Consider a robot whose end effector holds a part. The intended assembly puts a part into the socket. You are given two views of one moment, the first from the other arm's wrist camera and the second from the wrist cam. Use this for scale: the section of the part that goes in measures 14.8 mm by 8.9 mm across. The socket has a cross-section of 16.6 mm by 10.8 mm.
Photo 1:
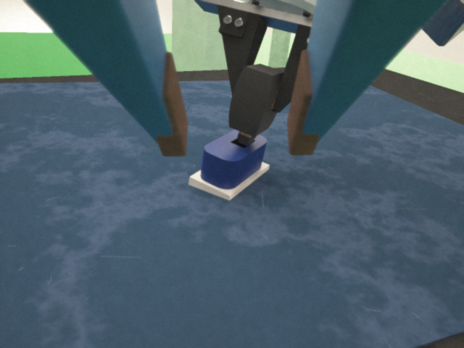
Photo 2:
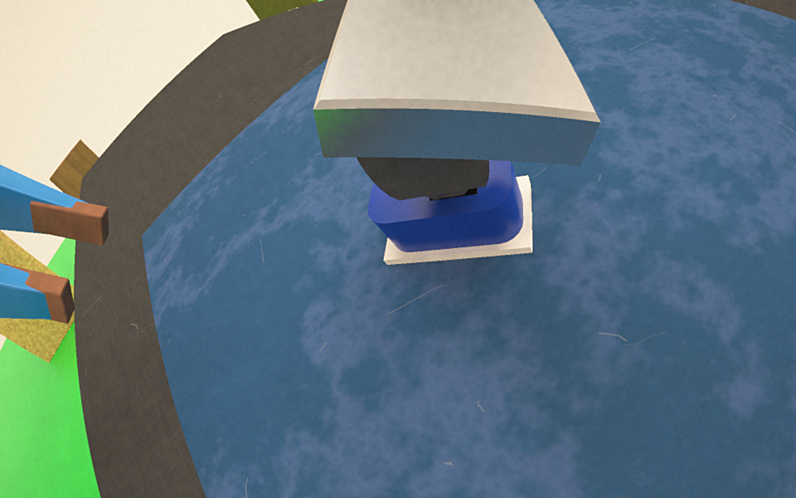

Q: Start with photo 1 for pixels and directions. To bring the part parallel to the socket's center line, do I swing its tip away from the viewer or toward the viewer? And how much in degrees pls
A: away, 5°

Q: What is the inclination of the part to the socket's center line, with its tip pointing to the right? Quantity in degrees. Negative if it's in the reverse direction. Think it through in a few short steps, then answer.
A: Tip at [245, 142]
50 mm back along its center line: [264, 73]
If it were straight, that would be at [259, 73]
The difference has a component of 5.6 px to the right
At about 1.53 px/mm, that's 5.6 / 1.53 = 3.7 mm
Its rear end leans asin(3.7 / 50) = 4° that way, so its tip points to the left
=> -4

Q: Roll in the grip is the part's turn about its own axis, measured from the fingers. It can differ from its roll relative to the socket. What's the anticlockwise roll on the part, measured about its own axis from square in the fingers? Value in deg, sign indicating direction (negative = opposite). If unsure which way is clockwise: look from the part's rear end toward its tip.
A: -2

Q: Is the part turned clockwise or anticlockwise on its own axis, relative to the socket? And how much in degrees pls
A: anticlockwise, 6°

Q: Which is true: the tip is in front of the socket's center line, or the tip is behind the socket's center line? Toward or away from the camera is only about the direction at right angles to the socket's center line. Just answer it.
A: in front

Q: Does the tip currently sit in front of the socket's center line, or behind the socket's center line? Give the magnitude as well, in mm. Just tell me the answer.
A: in front, 2.4 mm
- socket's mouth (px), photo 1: [243, 141]
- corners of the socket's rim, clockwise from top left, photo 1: [230, 142], [242, 135], [255, 140], [243, 147]
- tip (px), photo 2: [448, 189]
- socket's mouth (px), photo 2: [454, 184]
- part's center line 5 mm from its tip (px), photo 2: [445, 180]
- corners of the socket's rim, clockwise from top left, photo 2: [433, 176], [477, 168], [476, 193], [430, 200]
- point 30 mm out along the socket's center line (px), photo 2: [420, 124]
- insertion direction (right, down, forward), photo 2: [0.43, 0.48, 0.77]
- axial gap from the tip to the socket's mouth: 0.8 mm
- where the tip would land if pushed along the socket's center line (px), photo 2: [449, 190]
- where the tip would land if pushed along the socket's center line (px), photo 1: [245, 143]

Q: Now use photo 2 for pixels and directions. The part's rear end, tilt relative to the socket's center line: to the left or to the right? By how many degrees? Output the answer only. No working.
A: right, 5°

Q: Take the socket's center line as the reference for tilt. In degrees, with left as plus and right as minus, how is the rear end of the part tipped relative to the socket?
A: -5°

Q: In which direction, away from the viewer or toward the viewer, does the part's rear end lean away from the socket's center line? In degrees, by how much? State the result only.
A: toward, 4°

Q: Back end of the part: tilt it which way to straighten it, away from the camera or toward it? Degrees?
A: Away from the camera, 4°
